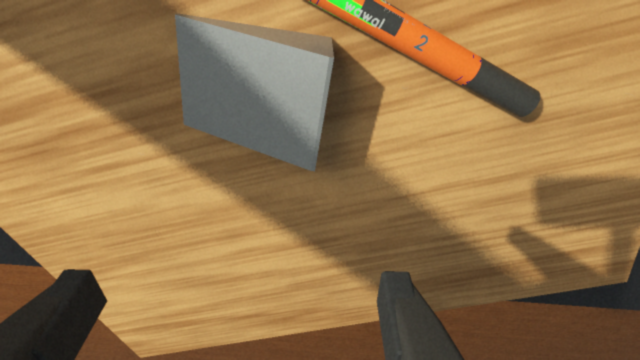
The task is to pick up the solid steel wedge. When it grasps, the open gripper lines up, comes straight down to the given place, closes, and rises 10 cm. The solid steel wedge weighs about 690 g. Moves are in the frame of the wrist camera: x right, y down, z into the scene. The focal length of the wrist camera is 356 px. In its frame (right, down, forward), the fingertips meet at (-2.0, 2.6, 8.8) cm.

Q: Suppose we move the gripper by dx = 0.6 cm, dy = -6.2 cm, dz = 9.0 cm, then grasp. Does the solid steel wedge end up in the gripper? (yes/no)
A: no
